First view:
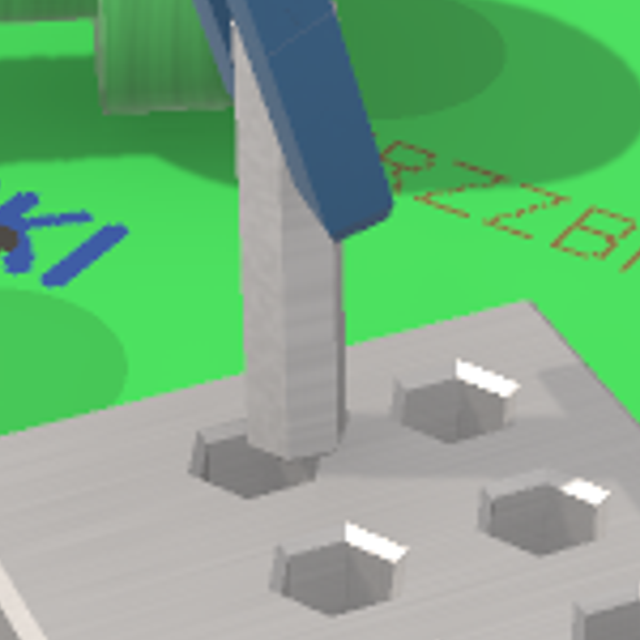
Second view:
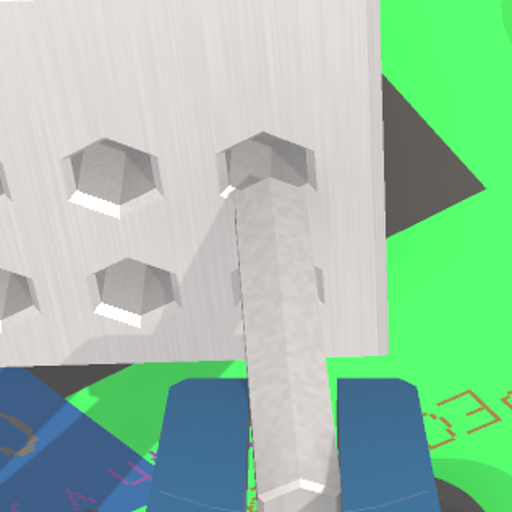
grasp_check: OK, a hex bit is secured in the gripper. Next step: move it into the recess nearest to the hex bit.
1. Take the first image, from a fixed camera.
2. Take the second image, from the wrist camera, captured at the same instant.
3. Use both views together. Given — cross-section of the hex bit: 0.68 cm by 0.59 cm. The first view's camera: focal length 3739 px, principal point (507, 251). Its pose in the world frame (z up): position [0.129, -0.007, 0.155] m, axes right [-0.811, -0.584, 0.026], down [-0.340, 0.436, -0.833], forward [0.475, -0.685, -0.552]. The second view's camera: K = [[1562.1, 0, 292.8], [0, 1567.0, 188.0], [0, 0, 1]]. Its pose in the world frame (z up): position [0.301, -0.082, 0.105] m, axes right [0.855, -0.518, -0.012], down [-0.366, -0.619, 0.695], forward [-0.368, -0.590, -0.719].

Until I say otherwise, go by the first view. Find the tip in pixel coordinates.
(297, 438)
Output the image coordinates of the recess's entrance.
(255, 455)
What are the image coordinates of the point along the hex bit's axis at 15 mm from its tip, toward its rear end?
(291, 234)
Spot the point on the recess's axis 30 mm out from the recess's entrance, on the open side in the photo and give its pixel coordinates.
(250, 53)
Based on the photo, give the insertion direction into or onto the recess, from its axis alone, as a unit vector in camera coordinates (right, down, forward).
[-0.03, 0.83, 0.55]
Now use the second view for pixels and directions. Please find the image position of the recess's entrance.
(266, 173)
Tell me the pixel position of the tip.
(269, 202)
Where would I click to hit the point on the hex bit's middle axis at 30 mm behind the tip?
(299, 503)
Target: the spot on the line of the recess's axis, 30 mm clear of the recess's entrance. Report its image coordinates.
(256, 472)
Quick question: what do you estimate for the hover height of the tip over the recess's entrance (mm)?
0.4 mm
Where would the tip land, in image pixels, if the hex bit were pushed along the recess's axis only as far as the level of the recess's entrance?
(269, 199)
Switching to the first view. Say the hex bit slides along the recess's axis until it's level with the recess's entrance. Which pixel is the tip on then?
(297, 443)
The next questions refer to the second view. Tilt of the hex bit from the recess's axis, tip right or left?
Left
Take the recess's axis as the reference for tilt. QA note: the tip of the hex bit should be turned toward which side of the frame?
Right
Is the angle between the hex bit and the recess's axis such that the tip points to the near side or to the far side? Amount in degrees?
Near side, 1°
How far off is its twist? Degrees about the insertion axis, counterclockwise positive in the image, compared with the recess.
-4
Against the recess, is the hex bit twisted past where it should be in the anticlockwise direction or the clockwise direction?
clockwise
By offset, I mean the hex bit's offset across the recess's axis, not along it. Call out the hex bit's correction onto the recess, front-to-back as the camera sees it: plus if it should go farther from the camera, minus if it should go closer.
-2.9 mm
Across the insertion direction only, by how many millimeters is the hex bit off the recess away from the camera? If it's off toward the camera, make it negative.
+2.9 mm
